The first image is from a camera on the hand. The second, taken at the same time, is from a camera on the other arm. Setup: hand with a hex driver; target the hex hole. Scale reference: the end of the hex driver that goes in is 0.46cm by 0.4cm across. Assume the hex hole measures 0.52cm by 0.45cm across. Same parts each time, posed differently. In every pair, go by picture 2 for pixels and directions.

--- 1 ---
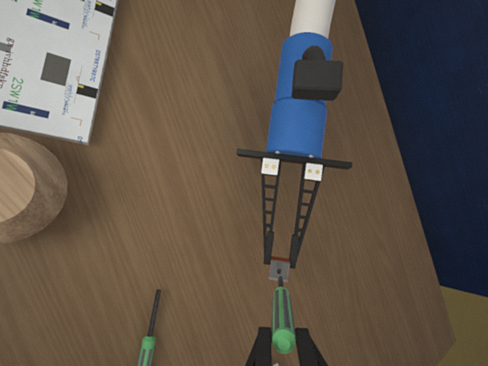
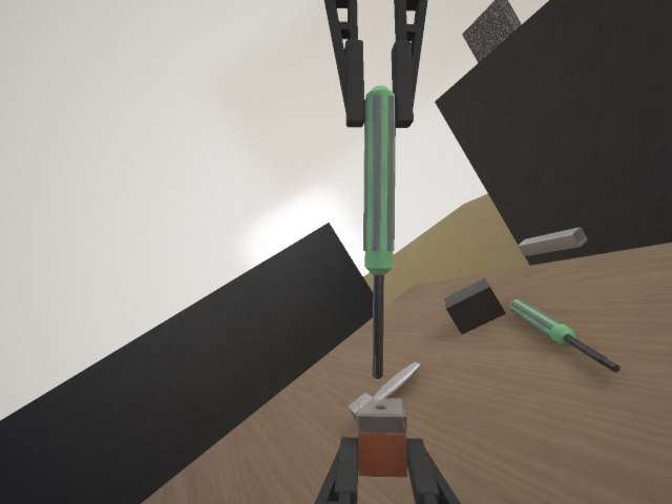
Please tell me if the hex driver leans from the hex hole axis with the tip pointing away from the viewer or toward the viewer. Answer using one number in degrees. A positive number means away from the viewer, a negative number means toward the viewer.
+1
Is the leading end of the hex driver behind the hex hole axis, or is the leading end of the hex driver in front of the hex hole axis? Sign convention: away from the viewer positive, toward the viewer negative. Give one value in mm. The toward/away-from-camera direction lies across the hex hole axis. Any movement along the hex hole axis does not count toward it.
+3
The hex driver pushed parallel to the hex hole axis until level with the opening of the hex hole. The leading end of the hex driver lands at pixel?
(377, 404)
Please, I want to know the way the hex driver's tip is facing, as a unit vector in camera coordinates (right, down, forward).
[-0.01, 1.00, 0.02]
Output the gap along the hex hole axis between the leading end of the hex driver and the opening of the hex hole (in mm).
11 mm

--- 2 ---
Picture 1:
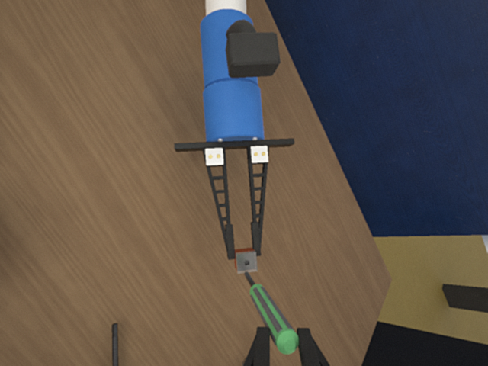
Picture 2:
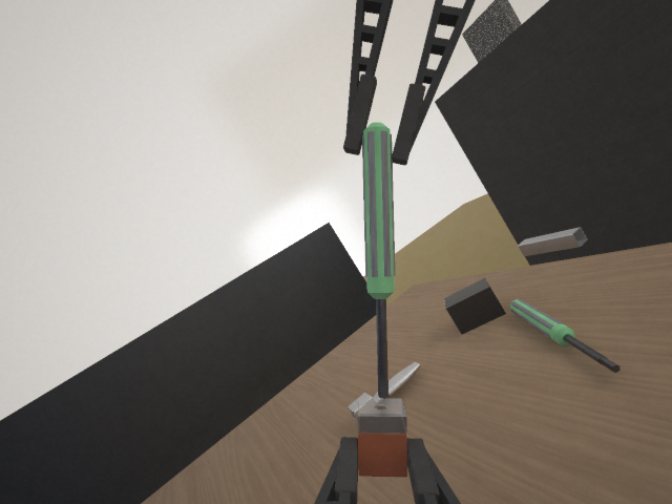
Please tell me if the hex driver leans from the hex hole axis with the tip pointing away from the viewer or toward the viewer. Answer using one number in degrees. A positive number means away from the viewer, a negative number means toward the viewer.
0
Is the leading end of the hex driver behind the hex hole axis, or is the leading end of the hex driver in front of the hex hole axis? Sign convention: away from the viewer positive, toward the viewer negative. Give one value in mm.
+10
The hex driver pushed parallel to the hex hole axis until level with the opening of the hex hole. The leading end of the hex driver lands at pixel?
(383, 397)
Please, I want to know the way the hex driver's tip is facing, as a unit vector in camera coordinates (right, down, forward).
[0.02, 1.00, -0.01]
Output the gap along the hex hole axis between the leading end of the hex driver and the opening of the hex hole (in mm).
0 mm

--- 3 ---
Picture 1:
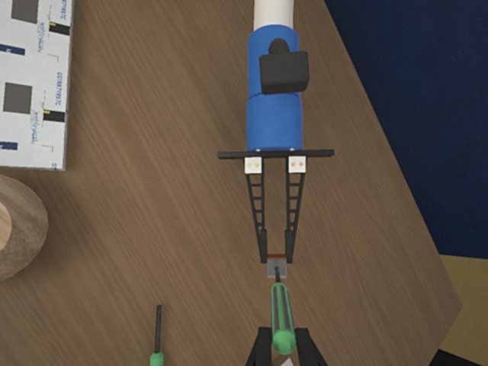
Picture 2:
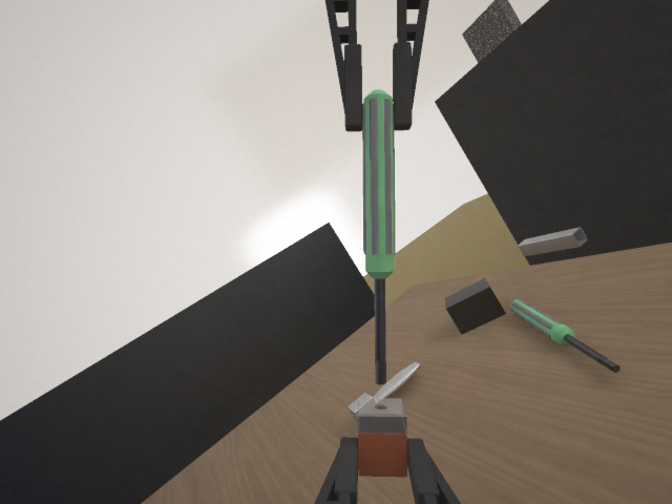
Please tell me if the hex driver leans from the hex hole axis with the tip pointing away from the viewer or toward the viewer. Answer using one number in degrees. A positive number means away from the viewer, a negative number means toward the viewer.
0
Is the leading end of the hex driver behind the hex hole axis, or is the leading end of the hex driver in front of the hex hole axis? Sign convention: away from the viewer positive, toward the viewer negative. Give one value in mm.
0
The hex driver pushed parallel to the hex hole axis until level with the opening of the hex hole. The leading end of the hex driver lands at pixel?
(381, 406)
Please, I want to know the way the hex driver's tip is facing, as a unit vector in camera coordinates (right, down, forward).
[0.01, 1.00, -0.01]
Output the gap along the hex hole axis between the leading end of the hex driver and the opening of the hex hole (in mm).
10 mm

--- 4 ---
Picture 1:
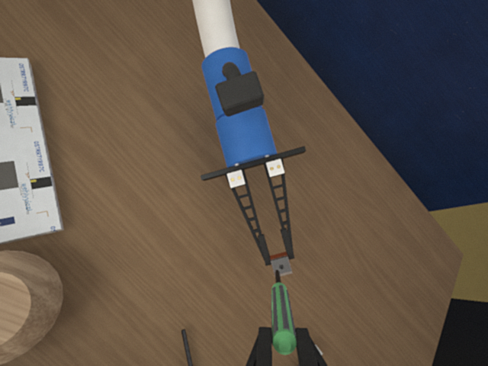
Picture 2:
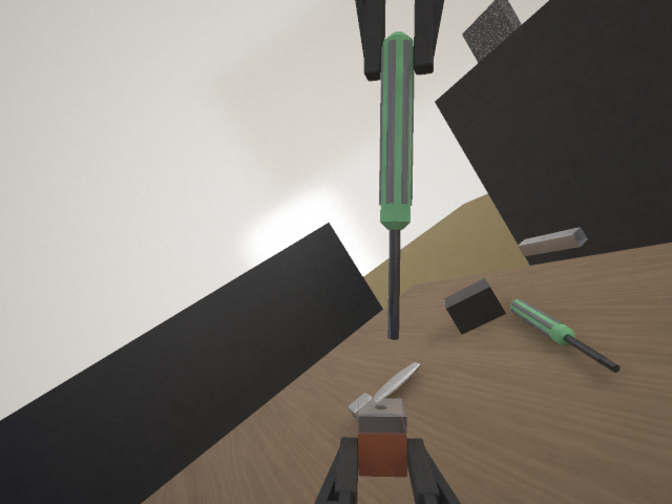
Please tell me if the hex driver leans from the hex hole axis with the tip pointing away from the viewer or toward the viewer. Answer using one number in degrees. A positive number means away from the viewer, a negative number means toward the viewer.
0
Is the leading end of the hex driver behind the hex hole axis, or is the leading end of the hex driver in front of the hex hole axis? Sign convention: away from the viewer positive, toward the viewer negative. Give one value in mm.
-5
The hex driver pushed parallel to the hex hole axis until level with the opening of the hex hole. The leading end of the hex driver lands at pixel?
(394, 412)
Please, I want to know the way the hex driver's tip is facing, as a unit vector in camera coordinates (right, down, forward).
[-0.02, 1.00, 0.00]
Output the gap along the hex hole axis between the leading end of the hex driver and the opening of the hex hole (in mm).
30 mm
